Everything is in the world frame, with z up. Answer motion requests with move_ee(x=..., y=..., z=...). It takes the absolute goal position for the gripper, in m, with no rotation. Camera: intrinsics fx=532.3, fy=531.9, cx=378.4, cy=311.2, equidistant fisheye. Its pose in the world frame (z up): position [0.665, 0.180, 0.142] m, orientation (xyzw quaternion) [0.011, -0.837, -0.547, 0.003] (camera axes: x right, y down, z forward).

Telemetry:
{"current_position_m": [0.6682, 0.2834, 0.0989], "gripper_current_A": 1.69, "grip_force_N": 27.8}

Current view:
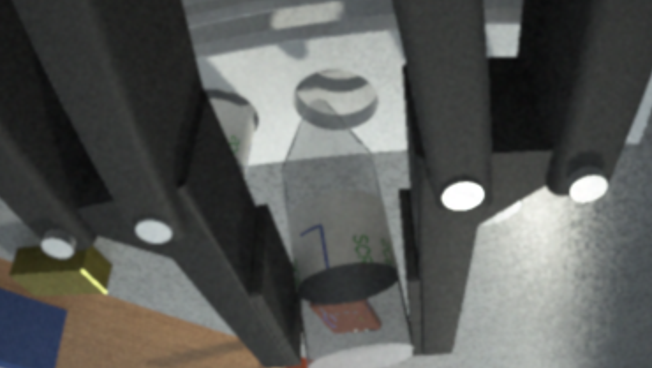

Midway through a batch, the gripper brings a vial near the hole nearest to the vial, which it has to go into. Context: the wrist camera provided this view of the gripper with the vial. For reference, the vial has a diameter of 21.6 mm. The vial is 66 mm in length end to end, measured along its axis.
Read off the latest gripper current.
1.69 A
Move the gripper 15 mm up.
move_ee(x=0.6682, y=0.2834, z=0.1139)
